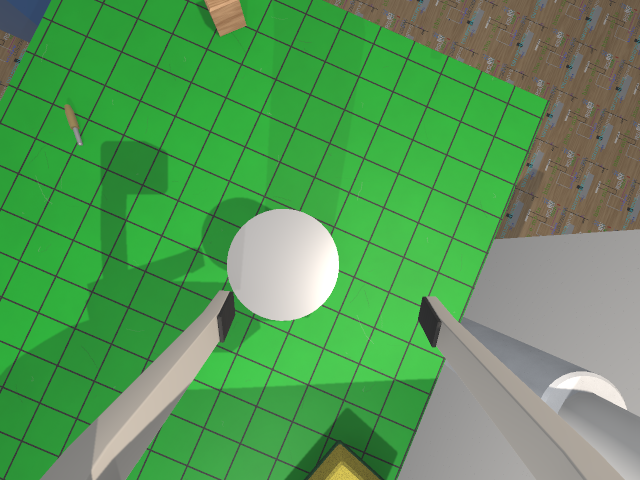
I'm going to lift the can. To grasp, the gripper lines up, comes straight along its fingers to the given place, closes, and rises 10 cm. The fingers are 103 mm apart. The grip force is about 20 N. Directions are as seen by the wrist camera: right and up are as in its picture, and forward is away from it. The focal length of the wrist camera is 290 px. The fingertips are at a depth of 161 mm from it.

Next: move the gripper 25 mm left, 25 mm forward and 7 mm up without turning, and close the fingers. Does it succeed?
Yes.

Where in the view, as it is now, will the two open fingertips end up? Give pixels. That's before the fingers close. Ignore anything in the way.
(206, 283) and (367, 287)

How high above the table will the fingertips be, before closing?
106 mm

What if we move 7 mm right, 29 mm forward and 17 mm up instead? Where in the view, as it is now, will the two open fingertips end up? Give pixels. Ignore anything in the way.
(258, 266) and (415, 271)

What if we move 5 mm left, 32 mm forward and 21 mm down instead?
(241, 324) and (396, 327)

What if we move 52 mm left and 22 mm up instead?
(140, 263) and (327, 268)

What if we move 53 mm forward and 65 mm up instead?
(255, 198) and (395, 203)

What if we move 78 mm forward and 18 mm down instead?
(262, 303) and (387, 307)

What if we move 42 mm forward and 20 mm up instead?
(251, 260) and (398, 265)

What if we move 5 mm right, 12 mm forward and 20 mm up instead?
(248, 265) and (420, 270)

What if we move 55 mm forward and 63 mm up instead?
(256, 201) and (394, 206)
